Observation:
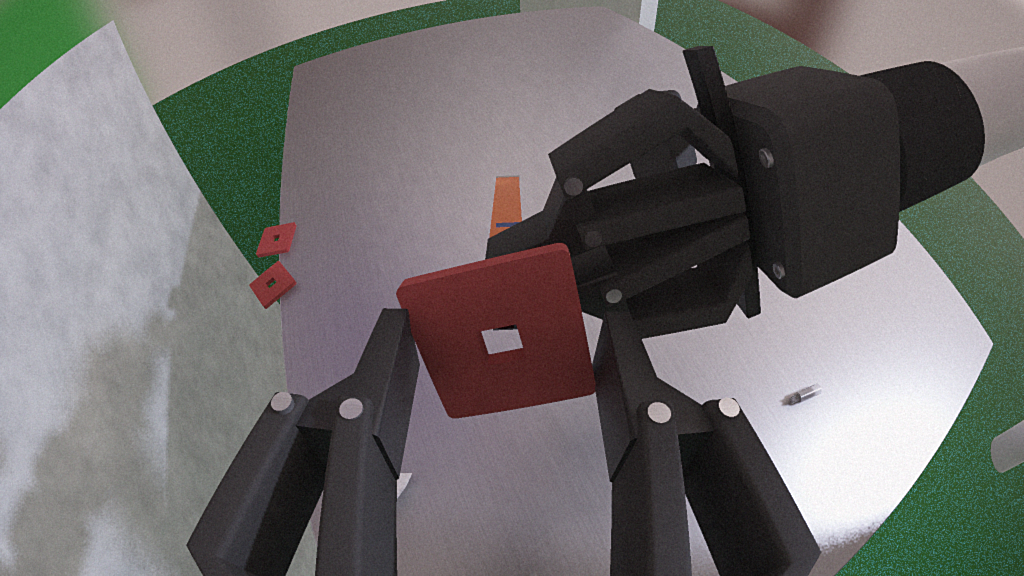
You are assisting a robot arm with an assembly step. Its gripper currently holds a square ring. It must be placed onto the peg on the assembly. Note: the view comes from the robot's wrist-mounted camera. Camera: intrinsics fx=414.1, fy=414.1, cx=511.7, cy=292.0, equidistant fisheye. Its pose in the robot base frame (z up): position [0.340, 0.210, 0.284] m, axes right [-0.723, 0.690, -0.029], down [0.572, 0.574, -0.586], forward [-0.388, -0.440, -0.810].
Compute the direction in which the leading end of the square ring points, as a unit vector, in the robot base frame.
[-0.62, -0.62, -0.48]
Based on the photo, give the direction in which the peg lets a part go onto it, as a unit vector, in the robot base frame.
[-0.63, -0.68, -0.38]
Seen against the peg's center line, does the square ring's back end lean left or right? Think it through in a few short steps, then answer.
Leading end at [502, 334]
10 mm back along its center line: [500, 357]
If it were straight, that would be at [501, 360]
The difference has a component of 1.7 px left
At about 4.35 px/mm, that's 1.7 / 4.35 = 0.4 mm
Its back end leans asin(0.4 / 10) = 2° that way, so its leading end points right
Answer: left
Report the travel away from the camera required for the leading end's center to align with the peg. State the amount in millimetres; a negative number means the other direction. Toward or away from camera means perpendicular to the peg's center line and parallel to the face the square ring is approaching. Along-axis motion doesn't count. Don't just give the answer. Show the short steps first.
Leading end at [502, 334], peg at [505, 322]
Gap along the axis ≈ 5.3 mm
Pushed straight on, it lands at [502, 322]
Its miss has a component of 0.1 px away from the camera
Scale that way ≈ 3.11 px/mm
Offset = 0.1 / 3.11 = 0.0 mm
Answer: 0.0
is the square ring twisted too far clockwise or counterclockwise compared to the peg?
counterclockwise
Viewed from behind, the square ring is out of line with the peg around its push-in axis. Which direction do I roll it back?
Clockwise
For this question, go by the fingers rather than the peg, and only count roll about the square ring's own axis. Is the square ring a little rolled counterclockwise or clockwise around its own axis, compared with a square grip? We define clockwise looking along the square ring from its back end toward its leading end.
counterclockwise
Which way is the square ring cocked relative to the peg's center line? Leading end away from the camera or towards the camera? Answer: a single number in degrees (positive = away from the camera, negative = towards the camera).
6
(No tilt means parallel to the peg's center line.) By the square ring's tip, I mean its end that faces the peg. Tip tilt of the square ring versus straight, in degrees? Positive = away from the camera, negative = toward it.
+6°
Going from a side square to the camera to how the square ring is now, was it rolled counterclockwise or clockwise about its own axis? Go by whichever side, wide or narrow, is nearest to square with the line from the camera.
counterclockwise
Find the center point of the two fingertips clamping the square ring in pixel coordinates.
[506, 341]
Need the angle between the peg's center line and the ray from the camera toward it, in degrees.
36
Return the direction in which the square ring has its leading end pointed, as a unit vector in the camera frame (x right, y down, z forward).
[0.03, -0.43, 0.90]
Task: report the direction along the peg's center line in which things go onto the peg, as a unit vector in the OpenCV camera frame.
[0.00, -0.52, 0.85]
